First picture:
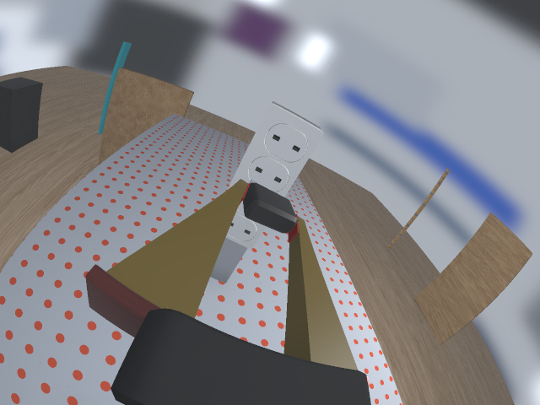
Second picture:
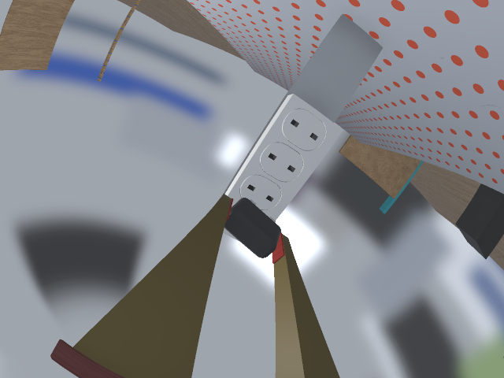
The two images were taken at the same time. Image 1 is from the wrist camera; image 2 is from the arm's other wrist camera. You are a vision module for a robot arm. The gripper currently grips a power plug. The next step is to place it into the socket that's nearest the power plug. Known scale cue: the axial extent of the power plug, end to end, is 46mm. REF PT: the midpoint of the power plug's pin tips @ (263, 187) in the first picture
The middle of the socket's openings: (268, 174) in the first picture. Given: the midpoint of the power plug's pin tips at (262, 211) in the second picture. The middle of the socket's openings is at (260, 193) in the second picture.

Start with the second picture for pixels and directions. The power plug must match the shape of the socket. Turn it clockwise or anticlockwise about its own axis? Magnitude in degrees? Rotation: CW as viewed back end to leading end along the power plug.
Anticlockwise, 7°
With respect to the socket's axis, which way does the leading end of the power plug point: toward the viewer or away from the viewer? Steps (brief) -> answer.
Leading end at (262, 211)
30 mm back along its center line: (253, 226)
If it were straight, that would be at (262, 232)
The difference has a component of 5.3 px toward the viewer
At about 1.13 px/mm, that's 5.3 / 1.13 = 4.7 mm
Its back end leans asin(4.7 / 30) = 9° that way, so its leading end points away from the viewer
So: Away
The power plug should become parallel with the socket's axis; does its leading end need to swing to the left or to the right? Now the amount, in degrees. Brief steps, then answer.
Leading end at (262, 211)
30 mm back along its center line: (253, 226)
If it were straight, that would be at (262, 232)
The difference has a component of 9.1 px to the left
At about 1.4 px/mm, that's 9.1 / 1.4 = 6.5 mm
Its back end leans asin(6.5 / 30) = 13° that way, so its leading end points to the right
So: Left, 13°
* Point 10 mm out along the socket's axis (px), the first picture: (267, 178)
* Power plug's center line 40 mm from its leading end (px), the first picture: (271, 215)
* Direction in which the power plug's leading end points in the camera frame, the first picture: [-0.16, -0.56, 0.81]
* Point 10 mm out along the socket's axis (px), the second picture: (260, 197)
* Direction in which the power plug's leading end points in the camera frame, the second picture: [0.26, -0.25, 0.93]
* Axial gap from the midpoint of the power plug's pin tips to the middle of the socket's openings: 35.4 mm
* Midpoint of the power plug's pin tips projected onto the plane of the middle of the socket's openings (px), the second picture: (261, 193)
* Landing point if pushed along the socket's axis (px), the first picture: (267, 174)
